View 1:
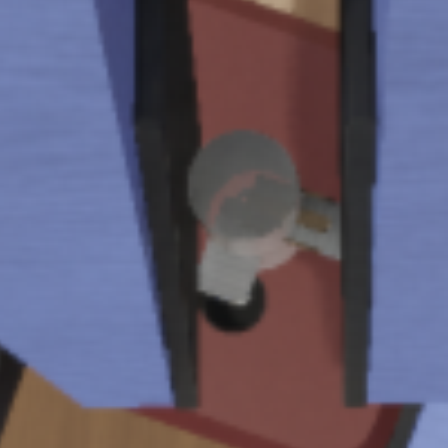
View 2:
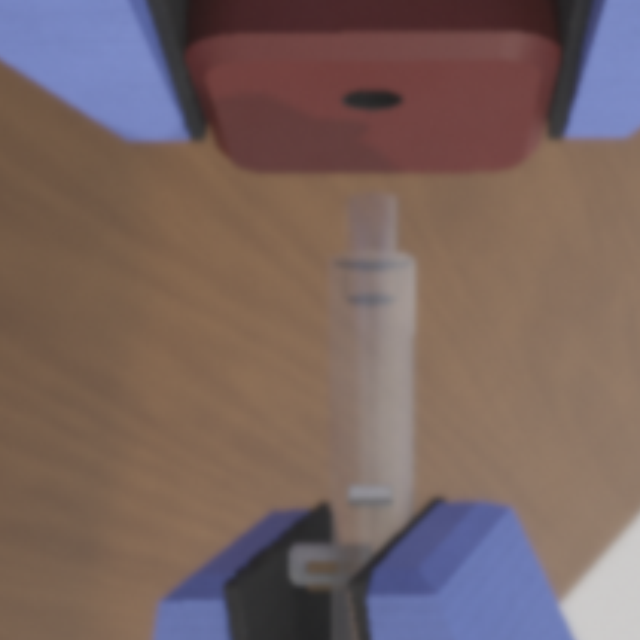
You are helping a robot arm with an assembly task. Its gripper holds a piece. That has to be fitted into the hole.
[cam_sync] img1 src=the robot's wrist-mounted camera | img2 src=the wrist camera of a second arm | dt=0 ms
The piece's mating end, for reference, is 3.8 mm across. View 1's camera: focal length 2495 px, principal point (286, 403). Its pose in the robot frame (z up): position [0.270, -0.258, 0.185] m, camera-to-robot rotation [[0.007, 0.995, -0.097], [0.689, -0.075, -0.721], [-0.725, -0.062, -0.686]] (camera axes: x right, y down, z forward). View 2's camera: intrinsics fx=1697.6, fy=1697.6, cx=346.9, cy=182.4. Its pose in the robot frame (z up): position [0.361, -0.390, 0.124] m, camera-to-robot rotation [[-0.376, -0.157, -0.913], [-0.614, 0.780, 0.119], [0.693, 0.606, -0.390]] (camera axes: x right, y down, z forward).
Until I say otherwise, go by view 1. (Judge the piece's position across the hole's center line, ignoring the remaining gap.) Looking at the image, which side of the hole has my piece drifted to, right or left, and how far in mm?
Right, 1.8 mm

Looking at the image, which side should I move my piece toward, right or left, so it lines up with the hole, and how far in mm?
Left, 1.8 mm

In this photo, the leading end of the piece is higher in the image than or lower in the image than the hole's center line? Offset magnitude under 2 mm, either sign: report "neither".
higher

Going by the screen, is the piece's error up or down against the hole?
The error is up on the screen.

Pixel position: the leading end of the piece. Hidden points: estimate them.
(258, 224)

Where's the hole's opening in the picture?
(233, 299)

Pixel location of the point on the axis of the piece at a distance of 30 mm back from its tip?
(247, 196)

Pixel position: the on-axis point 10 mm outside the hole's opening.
(228, 296)

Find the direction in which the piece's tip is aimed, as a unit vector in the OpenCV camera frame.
[0.01, -0.02, 1.00]

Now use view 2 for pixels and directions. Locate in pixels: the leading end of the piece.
(372, 199)

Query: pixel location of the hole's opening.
(372, 100)

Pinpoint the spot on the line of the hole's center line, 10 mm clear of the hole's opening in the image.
(372, 231)

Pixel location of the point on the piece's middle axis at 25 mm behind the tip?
(372, 536)

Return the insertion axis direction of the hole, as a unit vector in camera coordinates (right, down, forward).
[0.00, -0.96, 0.29]

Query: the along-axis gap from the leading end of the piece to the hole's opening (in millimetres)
6.1 mm

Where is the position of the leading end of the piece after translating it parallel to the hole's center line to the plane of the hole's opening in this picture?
(372, 122)

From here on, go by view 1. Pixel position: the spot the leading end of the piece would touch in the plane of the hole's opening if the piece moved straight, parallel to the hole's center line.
(260, 228)
